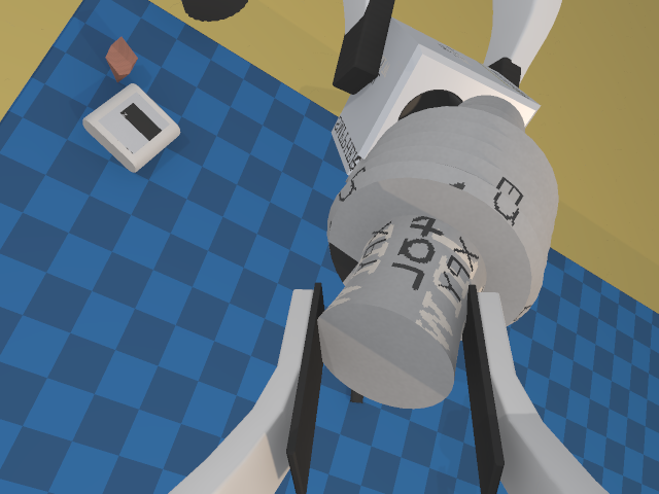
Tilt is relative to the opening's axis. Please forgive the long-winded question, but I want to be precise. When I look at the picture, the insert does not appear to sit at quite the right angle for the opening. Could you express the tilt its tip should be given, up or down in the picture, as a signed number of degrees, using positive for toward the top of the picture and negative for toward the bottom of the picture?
-4.7°
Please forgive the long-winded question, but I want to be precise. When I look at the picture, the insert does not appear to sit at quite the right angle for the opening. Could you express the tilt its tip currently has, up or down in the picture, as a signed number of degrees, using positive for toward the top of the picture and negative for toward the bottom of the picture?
+4.7°
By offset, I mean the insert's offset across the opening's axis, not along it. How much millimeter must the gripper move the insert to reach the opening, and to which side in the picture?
7.0 mm to the left
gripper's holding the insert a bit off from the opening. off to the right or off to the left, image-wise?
to the right
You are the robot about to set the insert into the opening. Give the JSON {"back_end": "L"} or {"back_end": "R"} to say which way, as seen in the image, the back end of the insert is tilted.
{"back_end": "L"}
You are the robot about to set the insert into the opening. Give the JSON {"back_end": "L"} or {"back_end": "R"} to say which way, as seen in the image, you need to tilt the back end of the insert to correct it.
{"back_end": "R"}
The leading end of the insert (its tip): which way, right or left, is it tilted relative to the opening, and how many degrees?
Right, 32.5°
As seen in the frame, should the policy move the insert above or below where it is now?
Below
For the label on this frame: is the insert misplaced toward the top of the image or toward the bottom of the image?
Top
